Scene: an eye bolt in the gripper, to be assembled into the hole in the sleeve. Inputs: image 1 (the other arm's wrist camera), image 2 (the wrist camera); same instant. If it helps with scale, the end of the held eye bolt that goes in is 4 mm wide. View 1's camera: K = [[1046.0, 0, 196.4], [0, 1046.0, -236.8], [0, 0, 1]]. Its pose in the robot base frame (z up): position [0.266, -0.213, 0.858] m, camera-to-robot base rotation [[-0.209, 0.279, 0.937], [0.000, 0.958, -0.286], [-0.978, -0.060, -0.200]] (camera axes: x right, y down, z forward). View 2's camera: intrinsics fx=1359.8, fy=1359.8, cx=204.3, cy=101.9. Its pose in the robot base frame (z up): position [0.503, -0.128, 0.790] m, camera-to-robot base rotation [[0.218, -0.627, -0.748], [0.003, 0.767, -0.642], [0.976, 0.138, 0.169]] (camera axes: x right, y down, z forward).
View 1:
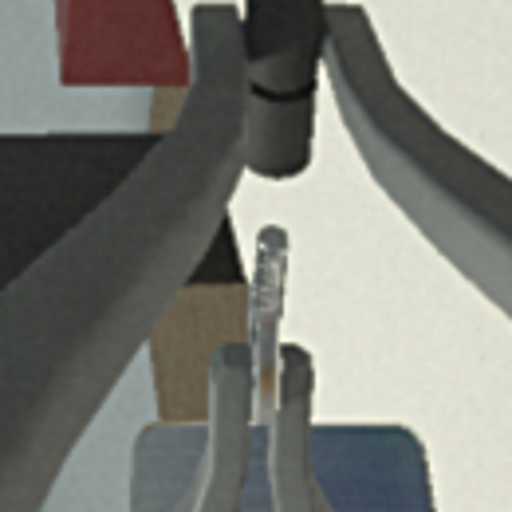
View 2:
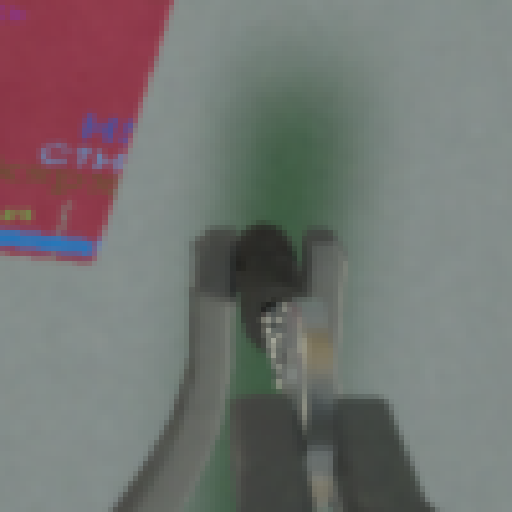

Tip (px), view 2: (283, 323)
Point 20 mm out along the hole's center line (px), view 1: (265, 292)
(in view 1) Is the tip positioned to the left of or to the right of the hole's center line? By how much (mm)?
Right, 0.5 mm
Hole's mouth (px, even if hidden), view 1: (274, 152)
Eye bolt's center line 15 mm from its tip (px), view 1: (265, 329)
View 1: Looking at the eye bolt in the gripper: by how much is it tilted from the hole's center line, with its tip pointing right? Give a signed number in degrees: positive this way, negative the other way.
+1
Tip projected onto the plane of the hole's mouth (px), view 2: (267, 260)
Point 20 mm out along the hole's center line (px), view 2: (296, 395)
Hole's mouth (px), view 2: (278, 319)
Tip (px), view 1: (273, 236)
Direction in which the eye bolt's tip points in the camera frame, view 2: [-0.05, -0.20, 0.98]
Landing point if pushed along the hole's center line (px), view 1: (281, 108)
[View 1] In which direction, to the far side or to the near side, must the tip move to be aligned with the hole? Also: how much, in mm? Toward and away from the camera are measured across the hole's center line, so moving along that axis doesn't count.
Near side, 6.9 mm
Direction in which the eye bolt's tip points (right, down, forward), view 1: [0.04, -0.93, -0.37]
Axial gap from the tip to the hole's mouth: 18.7 mm
